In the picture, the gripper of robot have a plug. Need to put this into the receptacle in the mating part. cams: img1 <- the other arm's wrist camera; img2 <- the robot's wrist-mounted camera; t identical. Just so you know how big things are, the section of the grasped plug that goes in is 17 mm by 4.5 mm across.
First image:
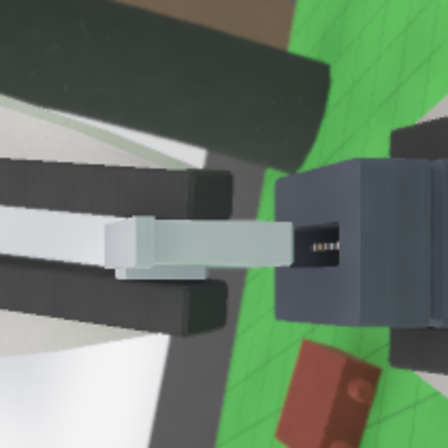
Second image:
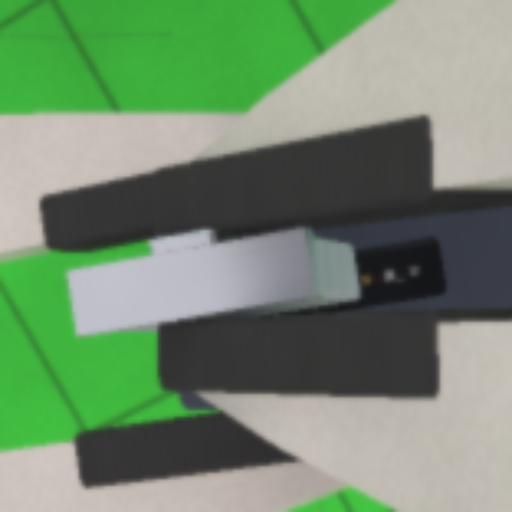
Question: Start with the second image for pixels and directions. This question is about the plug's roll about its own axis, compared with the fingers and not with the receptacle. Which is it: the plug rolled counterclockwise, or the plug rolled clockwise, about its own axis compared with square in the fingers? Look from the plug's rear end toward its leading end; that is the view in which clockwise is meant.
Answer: counterclockwise
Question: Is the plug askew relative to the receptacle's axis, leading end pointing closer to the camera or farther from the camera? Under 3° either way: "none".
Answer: none
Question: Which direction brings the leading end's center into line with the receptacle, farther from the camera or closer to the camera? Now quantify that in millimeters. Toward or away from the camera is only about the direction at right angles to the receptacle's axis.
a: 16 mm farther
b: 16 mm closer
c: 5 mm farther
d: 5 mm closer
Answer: d
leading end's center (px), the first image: (270, 246)
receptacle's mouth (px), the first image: (312, 246)
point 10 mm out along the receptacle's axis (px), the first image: (227, 245)
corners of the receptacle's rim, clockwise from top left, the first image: (289, 228), (339, 221), (339, 266), (289, 268)
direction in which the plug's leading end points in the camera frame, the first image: [0.98, 0.00, 0.19]
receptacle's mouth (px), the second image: (337, 282)
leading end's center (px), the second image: (253, 289)
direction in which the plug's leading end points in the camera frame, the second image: [0.48, 0.02, 0.88]
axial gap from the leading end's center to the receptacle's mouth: 7 mm
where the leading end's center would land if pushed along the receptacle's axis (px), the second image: (276, 291)
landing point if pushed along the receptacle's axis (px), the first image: (328, 246)
